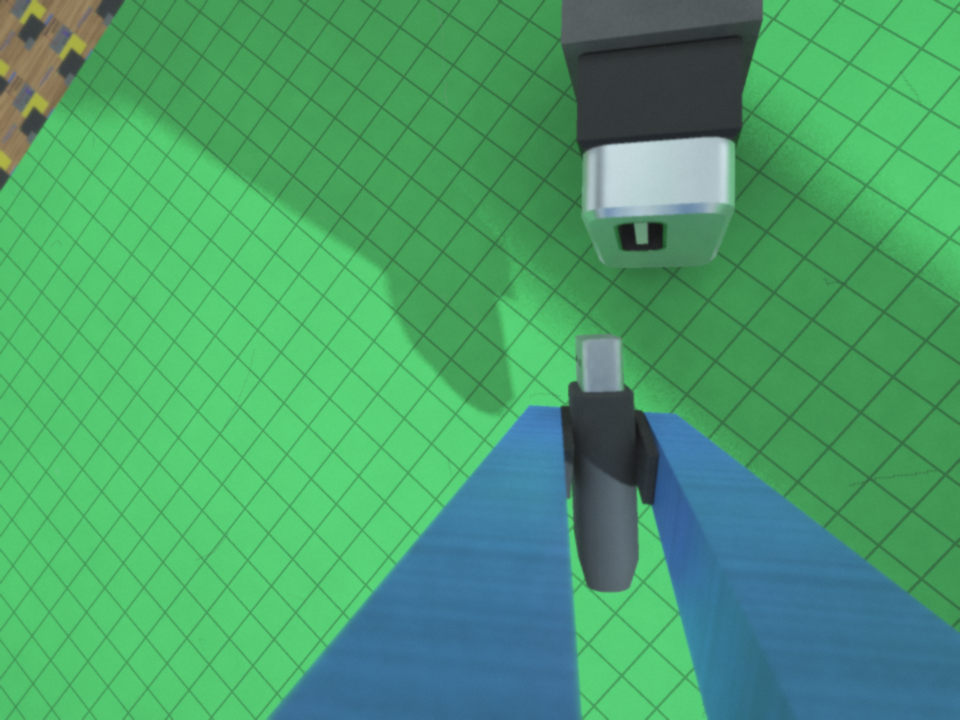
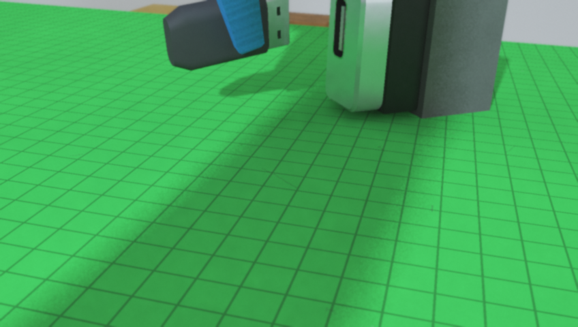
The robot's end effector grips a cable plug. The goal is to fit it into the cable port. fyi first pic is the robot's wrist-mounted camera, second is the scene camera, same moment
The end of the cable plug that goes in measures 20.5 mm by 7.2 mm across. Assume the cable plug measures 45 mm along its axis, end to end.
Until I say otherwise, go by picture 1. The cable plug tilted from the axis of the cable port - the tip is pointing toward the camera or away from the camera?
toward
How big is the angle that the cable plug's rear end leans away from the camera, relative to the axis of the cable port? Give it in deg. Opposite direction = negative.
8
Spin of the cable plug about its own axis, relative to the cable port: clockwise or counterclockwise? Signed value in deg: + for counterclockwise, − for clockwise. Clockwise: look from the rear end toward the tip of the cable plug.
-10
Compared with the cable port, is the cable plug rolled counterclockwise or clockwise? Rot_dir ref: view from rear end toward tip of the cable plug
clockwise
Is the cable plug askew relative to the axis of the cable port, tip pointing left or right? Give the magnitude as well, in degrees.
left, 3°
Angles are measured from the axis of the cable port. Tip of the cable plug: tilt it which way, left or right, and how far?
3° to the right
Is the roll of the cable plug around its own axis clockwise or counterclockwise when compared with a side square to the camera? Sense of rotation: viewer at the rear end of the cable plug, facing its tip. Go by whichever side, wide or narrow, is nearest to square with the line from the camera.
clockwise
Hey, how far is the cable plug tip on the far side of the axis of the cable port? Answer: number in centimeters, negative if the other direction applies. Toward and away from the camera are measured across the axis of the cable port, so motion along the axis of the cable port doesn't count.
-0.32
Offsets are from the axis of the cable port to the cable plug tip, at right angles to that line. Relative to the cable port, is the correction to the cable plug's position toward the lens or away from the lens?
Away from the lens
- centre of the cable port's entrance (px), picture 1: (641, 237)
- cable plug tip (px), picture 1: (596, 336)
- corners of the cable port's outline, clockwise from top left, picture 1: (616, 223), (663, 221), (662, 249), (622, 251)
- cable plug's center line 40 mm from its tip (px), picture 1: (604, 546)
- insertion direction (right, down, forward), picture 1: [0.03, -1.00, 0.06]
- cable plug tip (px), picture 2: (285, 17)
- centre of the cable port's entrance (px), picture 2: (339, 28)
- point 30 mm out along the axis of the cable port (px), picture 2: (265, 32)
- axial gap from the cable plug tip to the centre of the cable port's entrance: 1.91 cm
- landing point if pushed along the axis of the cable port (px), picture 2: (330, 15)
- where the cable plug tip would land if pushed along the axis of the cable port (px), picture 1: (598, 234)
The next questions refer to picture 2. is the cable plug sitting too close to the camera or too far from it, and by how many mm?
too far from the camera, 6.8 mm
